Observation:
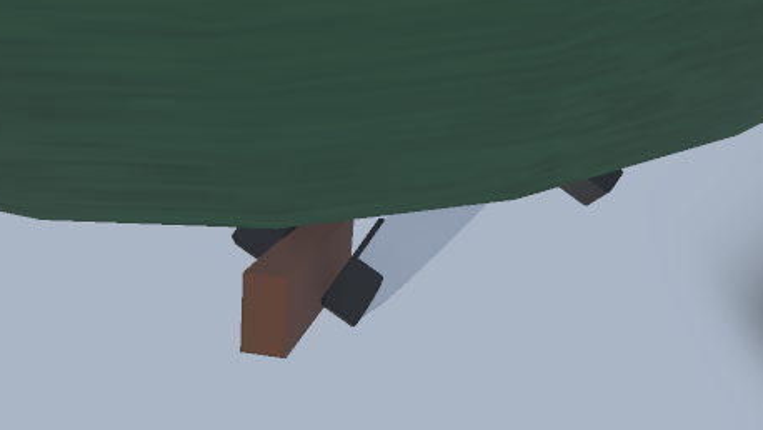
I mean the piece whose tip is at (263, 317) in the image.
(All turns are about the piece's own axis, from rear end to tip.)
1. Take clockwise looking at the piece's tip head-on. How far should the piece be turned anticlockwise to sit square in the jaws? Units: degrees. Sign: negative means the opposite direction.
-29
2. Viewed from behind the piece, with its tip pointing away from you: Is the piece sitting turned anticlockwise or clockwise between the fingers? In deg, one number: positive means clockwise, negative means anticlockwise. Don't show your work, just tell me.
+29
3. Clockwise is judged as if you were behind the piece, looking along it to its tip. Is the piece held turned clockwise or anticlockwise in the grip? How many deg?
Clockwise, 29°
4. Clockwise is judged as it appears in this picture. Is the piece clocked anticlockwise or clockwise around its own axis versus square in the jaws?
Anticlockwise
